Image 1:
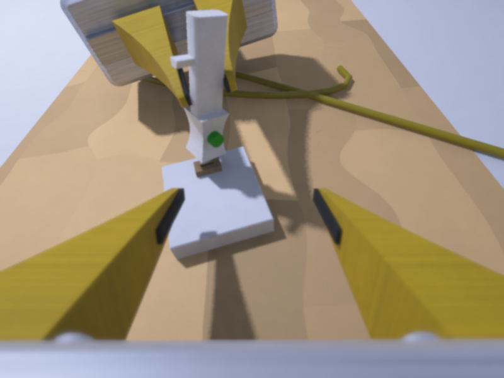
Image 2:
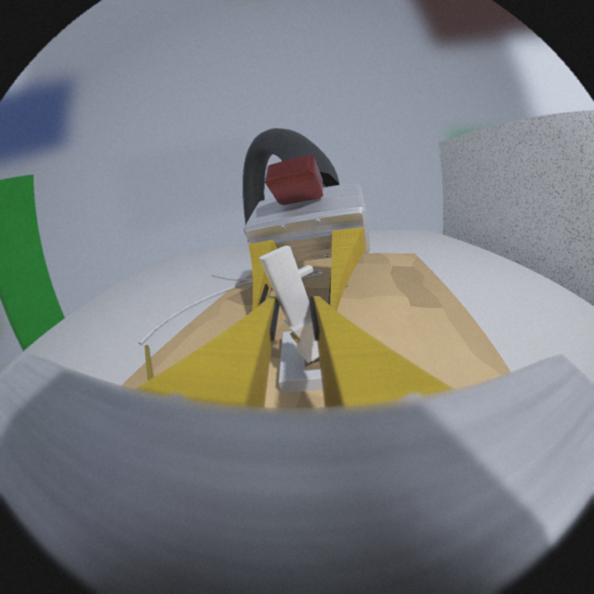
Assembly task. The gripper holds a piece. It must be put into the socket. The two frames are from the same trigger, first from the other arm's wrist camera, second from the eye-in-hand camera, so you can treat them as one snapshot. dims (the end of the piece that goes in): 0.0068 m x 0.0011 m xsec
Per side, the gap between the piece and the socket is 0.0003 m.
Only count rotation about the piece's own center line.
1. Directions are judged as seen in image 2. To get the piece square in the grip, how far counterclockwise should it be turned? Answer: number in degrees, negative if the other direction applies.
-25
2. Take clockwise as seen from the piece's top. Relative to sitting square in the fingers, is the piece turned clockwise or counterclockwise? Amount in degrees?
counterclockwise, 25 degrees
